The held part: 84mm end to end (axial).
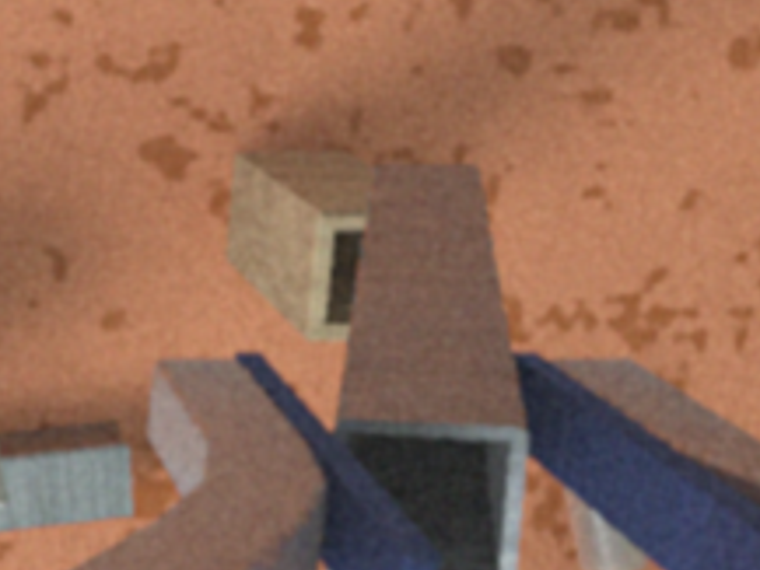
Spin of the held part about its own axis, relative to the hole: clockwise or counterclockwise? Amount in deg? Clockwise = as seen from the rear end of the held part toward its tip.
3° counterclockwise
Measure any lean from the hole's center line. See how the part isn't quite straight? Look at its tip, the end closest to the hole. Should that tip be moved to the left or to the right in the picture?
Left
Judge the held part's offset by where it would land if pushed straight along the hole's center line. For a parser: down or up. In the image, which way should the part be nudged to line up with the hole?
down
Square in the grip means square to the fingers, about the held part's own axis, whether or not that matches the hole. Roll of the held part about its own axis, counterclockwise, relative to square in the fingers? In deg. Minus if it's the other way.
3
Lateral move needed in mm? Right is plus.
-2.9 mm
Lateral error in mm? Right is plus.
2.9 mm
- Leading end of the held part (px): (423, 214)
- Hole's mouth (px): (379, 277)
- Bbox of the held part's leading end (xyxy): [368, 163, 481, 264]
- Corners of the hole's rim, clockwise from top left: (333, 228), (435, 228), (423, 326), (324, 326)
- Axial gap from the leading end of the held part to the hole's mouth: 2.5 mm
